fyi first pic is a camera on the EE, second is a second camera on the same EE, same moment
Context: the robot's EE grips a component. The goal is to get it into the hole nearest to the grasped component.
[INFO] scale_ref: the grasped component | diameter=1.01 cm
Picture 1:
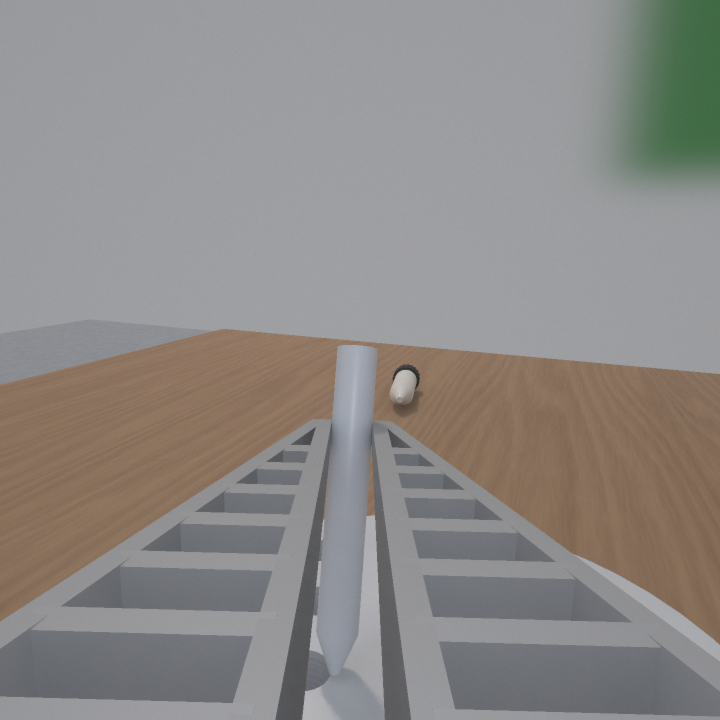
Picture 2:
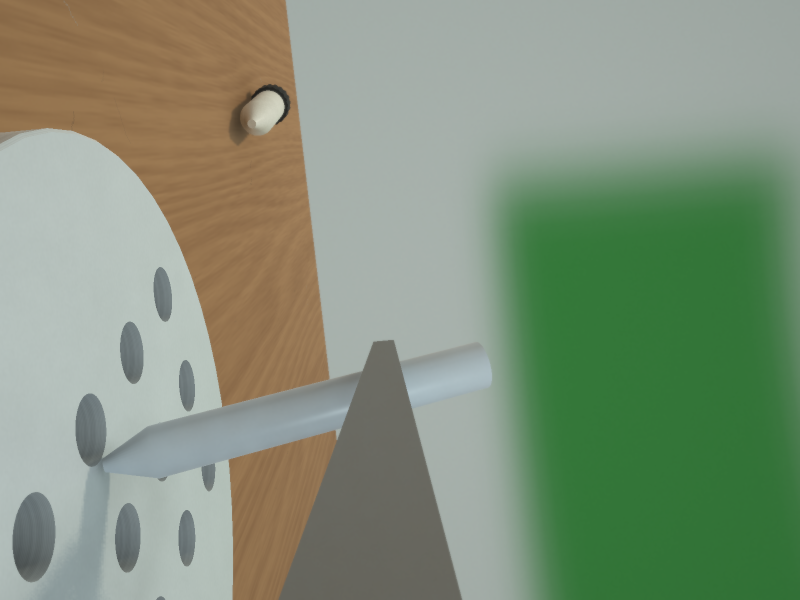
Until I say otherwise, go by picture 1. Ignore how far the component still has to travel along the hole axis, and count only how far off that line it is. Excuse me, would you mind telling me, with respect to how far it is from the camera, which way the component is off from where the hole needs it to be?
Too near the camera

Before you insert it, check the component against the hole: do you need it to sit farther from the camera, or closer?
Farther

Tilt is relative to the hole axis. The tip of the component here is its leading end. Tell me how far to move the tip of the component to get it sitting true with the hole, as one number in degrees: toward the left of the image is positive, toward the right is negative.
-4°

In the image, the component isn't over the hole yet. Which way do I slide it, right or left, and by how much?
Left, 7.3 mm

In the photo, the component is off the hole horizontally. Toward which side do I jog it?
The left side

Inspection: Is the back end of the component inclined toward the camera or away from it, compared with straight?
The back end is inclined 19° away from the camera.

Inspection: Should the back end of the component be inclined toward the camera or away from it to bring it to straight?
The back end should be inclined 19° toward the camera.
